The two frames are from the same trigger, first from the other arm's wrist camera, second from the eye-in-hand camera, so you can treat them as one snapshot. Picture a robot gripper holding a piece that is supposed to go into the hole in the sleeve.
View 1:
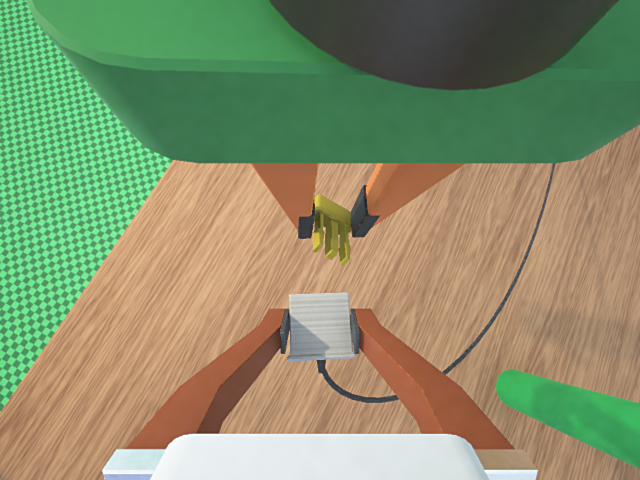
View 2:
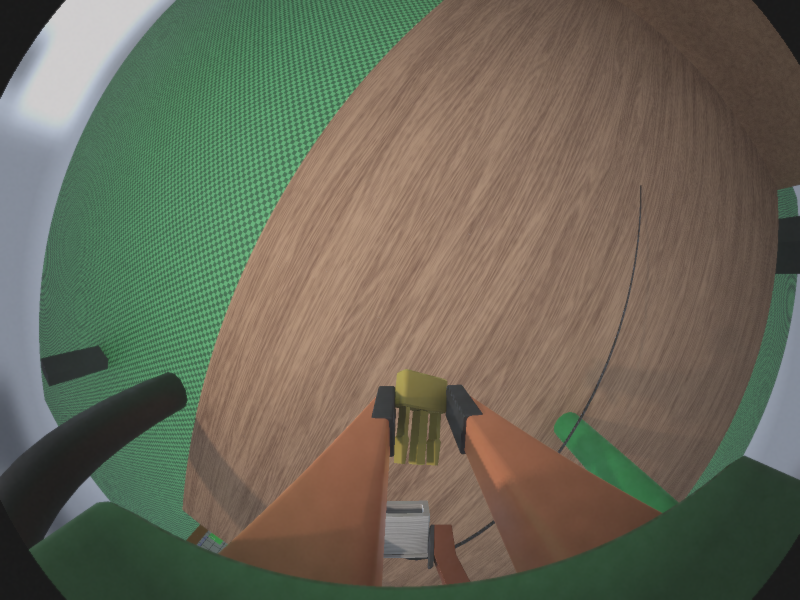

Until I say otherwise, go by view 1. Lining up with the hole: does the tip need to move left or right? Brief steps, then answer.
Tip at x=331, y=255, hole at x=318, y=295
Gap along the axis ≈ 22.8 mm
Pushed straight in, it lands at x=334, y=296
Its miss has a component of 15.8 px right
Scale that way ≈ 1.93 px/mm
Offset = 15.8 / 1.93 = 8.2 mm
Final answer: Left
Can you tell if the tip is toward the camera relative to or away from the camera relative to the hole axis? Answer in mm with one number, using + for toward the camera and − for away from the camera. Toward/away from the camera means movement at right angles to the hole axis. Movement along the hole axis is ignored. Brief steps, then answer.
View 1: tip at x=331, y=255, hole at x=318, y=295
View 2: tip at x=416, y=464, hole at x=398, y=508
Let g be the gap along the axis, d the offset away from view 1's camera, and s the offset to the right in view 1
s ≈ 8.2 mm
In view 1 it looks 21.5 mm out along the axis: 0.99 g - 0.16 d = 21.5
In view 2 it looks 21.3 mm out along the axis: 0.78 g + 0.62 d - 0.07 s = 21.3
Solving: g = 22.8 mm, d = 6.6 mm
Final answer: -6.6
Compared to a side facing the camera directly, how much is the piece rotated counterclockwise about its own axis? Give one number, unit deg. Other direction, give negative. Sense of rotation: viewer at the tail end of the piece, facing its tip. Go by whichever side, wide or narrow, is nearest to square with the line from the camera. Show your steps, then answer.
Across its tip, its midline runs from x=316, y=247 to x=346, y=262
Square to the camera, that would run from x=312, y=255 to x=350, y=255
So it's rolled about 36° counterclockwise
Final answer: 36
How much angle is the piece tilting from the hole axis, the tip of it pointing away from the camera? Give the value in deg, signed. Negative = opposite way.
-29
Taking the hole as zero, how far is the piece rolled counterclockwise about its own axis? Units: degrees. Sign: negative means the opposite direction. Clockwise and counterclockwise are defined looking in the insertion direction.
30
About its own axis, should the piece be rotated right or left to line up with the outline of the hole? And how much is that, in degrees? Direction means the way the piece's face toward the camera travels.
Left, 30°
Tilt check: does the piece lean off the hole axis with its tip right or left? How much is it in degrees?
Left, 3°
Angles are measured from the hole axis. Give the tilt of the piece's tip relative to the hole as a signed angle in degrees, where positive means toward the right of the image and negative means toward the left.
-3°
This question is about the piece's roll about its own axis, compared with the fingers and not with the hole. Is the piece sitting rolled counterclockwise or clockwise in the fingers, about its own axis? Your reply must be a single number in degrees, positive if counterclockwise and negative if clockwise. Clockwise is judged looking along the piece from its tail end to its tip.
32
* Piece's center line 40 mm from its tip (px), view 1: x=331, y=211
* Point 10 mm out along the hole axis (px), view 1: x=317, y=276
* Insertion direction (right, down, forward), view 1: [0.05, 0.94, -0.33]
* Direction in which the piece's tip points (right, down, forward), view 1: [-0.02, 0.67, -0.74]
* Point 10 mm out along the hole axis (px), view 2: x=397, y=492
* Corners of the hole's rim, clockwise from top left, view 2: x=373, y=503, x=422, y=503, x=423, y=512, x=372, y=512
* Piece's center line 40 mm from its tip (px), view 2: x=422, y=384
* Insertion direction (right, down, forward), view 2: [0.00, 1.00, -0.06]
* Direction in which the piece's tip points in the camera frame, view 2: [-0.08, 0.85, -0.53]
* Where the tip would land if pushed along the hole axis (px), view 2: x=416, y=501
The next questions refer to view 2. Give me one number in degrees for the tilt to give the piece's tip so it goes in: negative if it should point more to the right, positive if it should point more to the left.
-5°
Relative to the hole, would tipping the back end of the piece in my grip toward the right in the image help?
No
